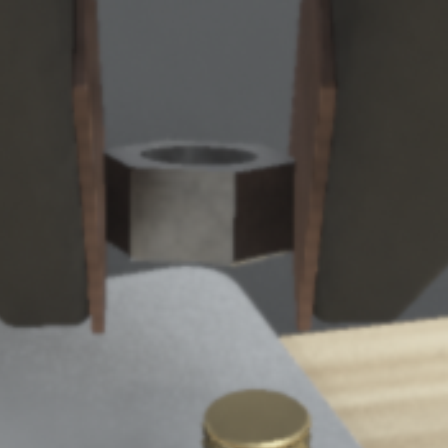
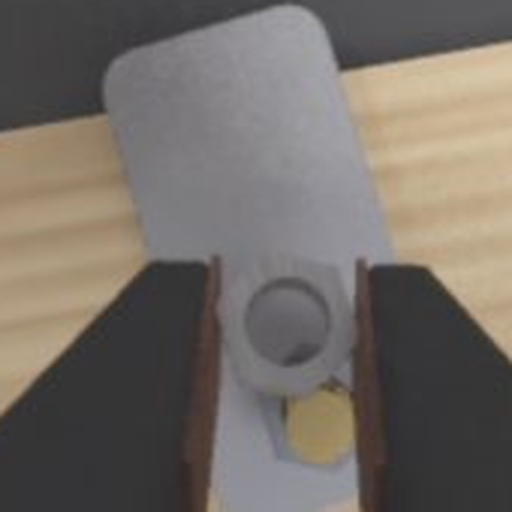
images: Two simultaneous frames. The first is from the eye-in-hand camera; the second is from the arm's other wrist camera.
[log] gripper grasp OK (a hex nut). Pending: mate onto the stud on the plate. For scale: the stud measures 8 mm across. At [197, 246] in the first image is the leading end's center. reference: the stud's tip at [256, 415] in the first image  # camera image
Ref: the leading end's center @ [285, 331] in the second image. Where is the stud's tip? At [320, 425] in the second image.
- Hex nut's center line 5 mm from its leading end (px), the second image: [287, 323]

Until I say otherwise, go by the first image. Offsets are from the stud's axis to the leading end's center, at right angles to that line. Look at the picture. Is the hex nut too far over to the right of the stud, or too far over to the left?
left

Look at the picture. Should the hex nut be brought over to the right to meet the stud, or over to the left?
right

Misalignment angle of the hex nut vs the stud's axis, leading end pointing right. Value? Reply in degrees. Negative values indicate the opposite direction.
-1
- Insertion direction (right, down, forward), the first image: [0.00, 0.84, 0.54]
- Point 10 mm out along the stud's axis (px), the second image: [322, 448]
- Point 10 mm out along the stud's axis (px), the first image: [258, 293]
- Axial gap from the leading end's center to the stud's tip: 8 mm
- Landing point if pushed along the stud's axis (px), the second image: [286, 321]

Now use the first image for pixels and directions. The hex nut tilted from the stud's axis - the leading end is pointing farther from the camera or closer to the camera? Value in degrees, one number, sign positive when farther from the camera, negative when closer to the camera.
-16

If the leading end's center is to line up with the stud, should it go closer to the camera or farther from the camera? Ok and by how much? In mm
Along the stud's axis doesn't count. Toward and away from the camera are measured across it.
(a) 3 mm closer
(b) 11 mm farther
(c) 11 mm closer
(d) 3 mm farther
c

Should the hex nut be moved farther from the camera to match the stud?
No
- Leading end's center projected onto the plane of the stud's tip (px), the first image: [197, 337]
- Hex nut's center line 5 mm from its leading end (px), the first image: [198, 179]

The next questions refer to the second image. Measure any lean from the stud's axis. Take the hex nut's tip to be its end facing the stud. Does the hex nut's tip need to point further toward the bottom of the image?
No

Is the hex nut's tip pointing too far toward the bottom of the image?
Yes
